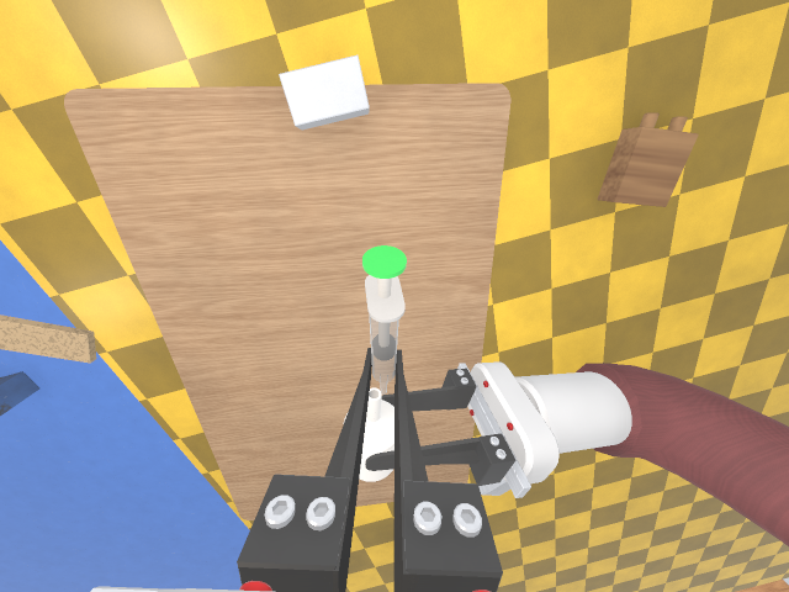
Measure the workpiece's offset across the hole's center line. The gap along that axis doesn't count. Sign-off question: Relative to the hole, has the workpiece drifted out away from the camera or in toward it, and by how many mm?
In toward the camera, 6.3 mm

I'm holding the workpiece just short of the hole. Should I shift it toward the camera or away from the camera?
I should shift it away from the camera.

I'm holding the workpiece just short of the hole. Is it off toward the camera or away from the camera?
It's off toward the camera.

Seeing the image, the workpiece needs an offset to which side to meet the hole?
The left

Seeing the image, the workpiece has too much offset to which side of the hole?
The right

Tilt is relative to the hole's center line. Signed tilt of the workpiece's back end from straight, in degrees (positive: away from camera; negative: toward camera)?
-14°

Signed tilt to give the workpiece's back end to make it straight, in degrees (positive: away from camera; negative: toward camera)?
+14°

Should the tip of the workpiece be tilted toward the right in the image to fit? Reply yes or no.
no

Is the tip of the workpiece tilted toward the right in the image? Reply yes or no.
yes

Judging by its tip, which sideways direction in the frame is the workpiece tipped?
Right
